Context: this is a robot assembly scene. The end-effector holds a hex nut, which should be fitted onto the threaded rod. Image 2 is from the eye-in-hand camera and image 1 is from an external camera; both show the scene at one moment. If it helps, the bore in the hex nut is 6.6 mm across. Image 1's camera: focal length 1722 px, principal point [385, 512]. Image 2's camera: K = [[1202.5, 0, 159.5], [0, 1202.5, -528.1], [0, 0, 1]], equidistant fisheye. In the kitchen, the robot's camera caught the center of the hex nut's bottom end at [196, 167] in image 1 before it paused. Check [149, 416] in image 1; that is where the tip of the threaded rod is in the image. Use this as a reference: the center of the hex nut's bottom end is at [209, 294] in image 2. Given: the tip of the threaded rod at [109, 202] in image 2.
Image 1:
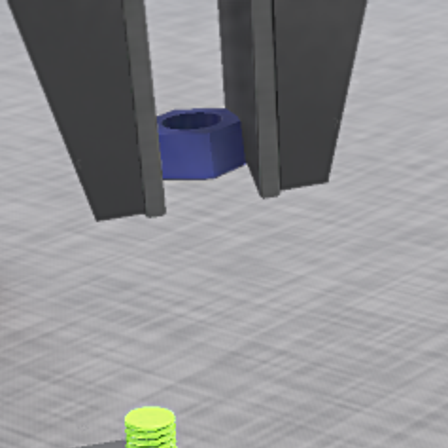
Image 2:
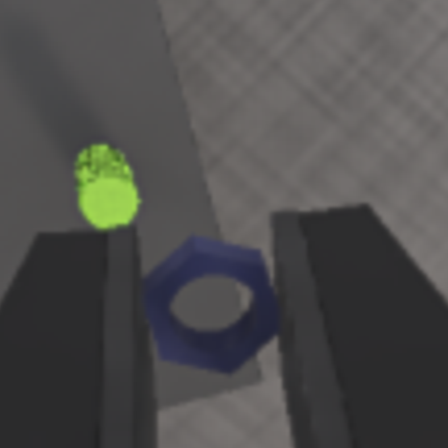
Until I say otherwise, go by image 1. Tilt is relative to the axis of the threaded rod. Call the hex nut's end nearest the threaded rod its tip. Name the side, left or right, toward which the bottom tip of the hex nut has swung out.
right
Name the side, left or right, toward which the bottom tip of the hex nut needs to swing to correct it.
left
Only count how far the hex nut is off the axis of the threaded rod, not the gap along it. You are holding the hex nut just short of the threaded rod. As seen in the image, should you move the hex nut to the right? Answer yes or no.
No
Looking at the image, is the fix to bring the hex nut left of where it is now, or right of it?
The fix is to bring it left.
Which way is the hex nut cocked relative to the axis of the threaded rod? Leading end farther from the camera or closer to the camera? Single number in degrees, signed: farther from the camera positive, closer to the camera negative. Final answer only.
+1
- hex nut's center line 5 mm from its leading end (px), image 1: [191, 121]
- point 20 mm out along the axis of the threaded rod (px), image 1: [141, 251]
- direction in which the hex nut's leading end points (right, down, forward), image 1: [0.05, 0.88, 0.48]
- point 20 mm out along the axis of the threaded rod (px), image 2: [121, 253]
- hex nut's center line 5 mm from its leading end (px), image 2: [213, 313]
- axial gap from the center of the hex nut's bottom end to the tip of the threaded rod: 2.96 cm
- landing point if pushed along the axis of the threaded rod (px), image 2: [171, 211]
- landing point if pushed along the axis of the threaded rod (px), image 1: [204, 416]
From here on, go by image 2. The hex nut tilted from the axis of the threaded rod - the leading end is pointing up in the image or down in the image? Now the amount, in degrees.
up, 1 degree
